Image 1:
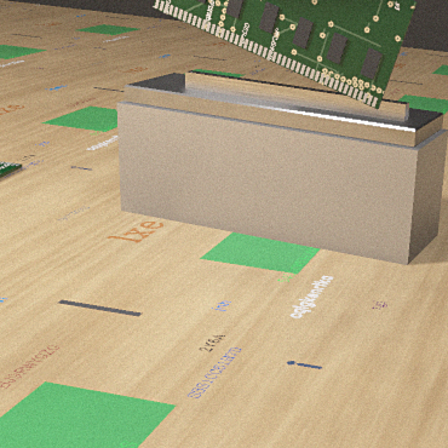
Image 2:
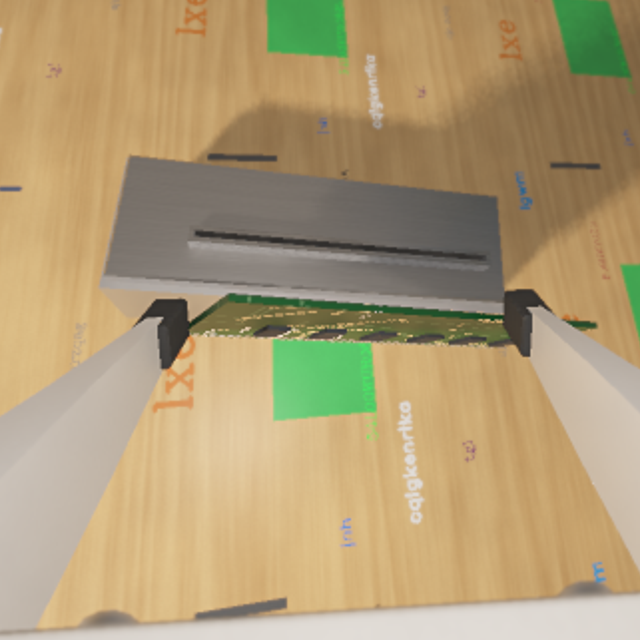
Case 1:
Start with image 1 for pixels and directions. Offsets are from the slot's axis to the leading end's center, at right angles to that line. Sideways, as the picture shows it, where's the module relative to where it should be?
Too far left
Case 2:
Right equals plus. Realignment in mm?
12 mm
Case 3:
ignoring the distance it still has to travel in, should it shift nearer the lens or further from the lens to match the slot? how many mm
further from the lens, 30 mm
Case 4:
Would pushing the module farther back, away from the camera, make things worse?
No
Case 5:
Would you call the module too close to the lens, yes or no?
Yes
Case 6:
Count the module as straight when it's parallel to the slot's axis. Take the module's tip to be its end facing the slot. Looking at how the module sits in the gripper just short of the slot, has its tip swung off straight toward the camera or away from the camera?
Its tip has swung 6.7° away from the camera.
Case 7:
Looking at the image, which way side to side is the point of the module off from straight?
Left
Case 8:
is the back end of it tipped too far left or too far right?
right
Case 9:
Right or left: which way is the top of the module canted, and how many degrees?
Right, 14.9 degrees
